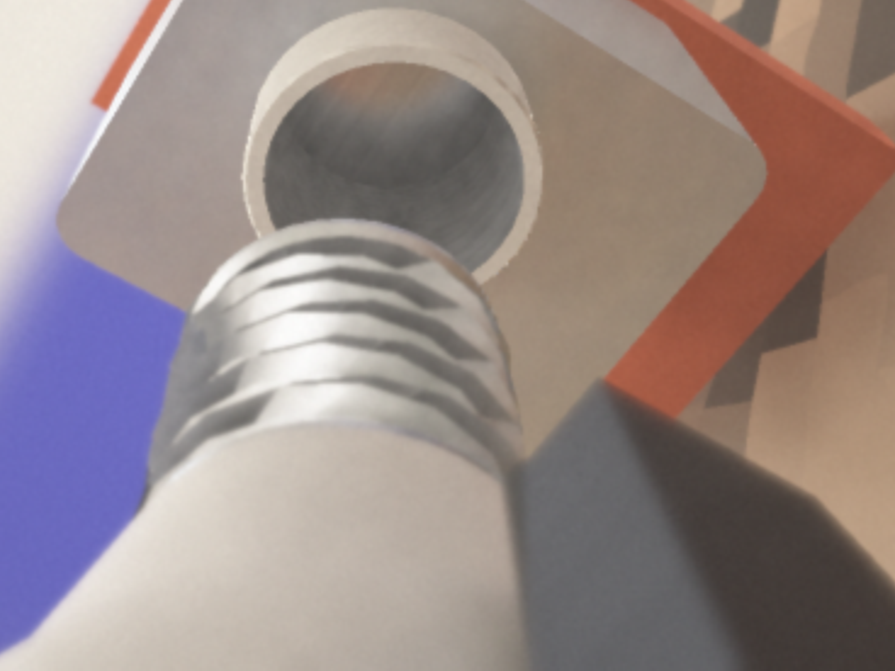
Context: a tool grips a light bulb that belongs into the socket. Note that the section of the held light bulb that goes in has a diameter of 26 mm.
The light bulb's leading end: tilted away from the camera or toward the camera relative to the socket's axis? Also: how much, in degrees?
Away, 1.0 degrees
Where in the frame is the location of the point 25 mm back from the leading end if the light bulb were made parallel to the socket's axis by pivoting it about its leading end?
(335,605)
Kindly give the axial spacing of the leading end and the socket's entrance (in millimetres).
31 mm
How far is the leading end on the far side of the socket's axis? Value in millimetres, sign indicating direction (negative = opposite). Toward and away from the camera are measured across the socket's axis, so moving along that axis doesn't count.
0
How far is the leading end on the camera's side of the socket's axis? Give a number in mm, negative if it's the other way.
0
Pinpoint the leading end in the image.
(343,356)
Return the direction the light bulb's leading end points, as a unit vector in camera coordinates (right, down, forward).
[0.00, -0.36, 0.93]
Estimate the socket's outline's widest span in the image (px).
261 px
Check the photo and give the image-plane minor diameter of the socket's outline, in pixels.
233 px
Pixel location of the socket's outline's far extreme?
(394,296)
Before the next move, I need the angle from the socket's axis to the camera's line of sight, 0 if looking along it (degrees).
26.8 degrees
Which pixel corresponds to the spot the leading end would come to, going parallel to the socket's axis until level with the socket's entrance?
(349,181)
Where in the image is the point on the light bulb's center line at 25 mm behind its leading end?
(336,599)
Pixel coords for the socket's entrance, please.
(394,184)
